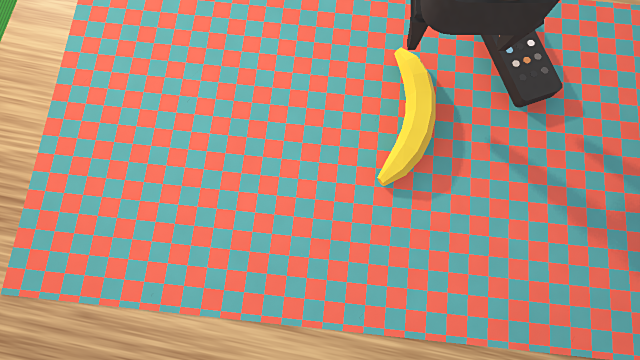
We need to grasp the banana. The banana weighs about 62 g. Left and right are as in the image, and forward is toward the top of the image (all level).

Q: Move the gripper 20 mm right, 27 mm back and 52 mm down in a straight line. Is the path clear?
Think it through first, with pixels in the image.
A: Path of the gripper's tip: (455, 46) to (462, 97)
Height above the table: 59 mm to 7 mm
After 40 mm, a finger hits the banana at (421, 83).
Answer: No.
